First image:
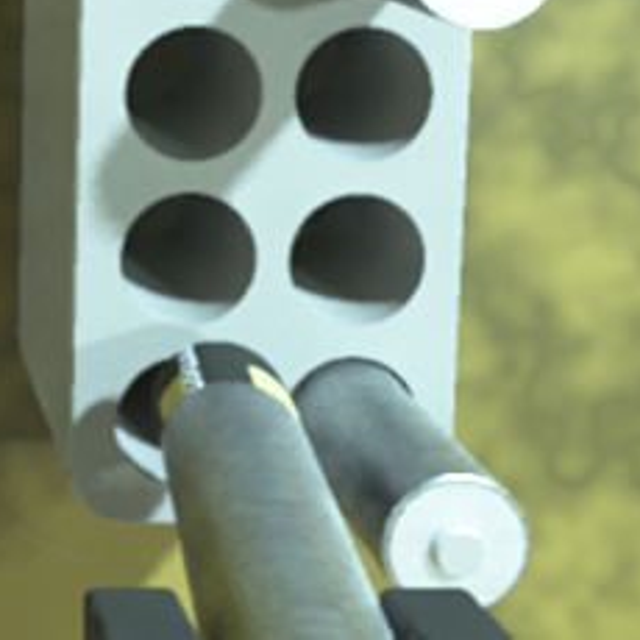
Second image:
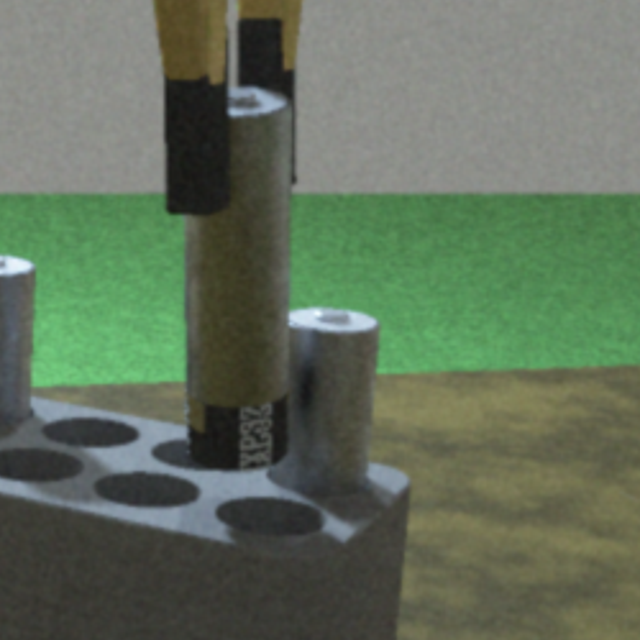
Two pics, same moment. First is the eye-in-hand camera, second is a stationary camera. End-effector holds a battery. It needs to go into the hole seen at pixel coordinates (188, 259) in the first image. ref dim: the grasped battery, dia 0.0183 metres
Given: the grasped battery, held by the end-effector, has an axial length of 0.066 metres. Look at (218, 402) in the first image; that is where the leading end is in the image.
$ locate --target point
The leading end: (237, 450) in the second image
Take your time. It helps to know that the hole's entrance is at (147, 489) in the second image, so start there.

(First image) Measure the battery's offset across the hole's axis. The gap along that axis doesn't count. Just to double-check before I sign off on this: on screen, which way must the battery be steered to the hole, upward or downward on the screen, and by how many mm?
Upward, 17 mm
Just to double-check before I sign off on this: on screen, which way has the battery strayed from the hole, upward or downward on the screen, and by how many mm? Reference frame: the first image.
Downward, 17 mm
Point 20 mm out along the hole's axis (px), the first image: (234, 315)
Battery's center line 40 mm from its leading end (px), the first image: (273, 576)
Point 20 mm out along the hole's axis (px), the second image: (153, 385)
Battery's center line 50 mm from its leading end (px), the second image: (237, 186)
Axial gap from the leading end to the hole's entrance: 10 mm
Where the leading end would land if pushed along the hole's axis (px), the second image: (233, 504)
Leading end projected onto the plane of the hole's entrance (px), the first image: (196, 369)
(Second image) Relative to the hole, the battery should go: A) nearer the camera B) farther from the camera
B
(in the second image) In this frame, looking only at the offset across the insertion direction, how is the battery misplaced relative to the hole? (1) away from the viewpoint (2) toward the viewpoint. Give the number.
2
